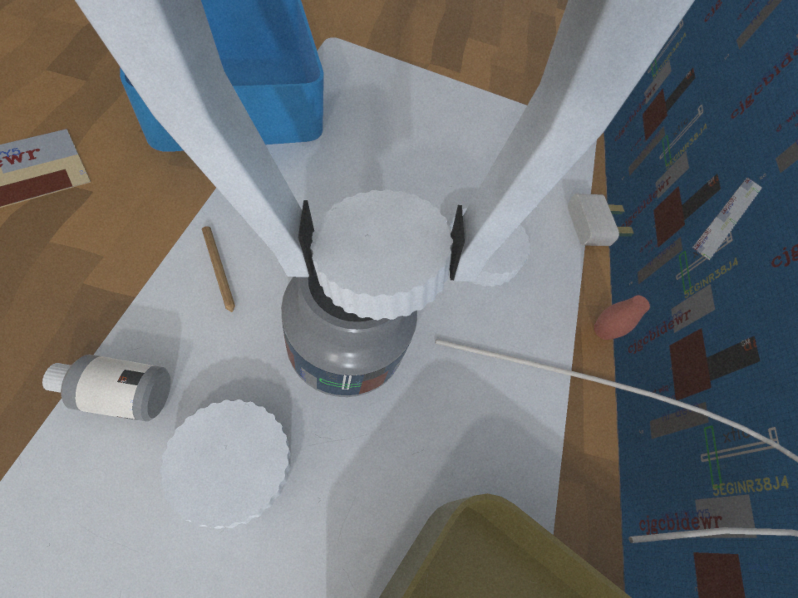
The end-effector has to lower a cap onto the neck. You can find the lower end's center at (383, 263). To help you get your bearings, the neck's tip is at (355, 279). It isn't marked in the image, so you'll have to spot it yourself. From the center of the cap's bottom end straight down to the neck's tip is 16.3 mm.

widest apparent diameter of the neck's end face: 109 px
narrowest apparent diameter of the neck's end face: 93 px
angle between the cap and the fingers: 7 degrees
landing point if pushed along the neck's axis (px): (379, 282)
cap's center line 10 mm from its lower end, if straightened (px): (386, 251)
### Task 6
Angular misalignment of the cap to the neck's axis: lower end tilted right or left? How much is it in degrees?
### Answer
11 degrees right
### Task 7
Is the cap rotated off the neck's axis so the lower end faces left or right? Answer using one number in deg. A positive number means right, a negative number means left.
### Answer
11
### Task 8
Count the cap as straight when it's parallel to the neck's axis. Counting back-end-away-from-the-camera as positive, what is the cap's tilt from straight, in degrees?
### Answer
4 degrees
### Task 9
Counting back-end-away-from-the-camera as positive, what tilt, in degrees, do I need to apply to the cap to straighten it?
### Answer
-4 degrees
